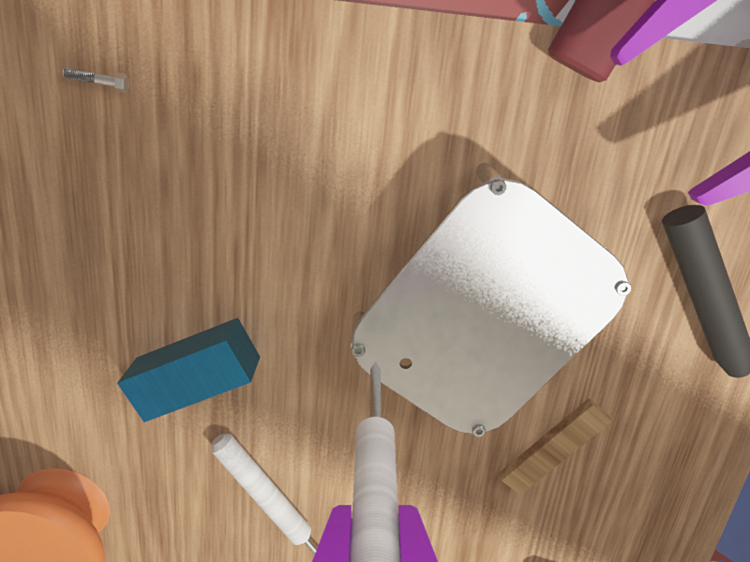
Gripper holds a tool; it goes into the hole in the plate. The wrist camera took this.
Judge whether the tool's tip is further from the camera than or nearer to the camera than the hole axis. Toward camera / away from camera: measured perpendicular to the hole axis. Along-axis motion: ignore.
nearer
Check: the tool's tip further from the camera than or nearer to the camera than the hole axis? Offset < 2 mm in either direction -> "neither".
nearer
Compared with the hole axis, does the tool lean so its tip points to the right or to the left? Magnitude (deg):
0.1° right
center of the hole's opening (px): [405, 363]
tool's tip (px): [375, 362]
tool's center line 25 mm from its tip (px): [375, 412]
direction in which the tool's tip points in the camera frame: [0.00, -0.38, 0.93]
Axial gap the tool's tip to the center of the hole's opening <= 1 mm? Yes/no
no
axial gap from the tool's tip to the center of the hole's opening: 8.4 mm
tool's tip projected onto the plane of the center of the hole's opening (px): [375, 348]
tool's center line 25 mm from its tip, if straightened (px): [375, 412]
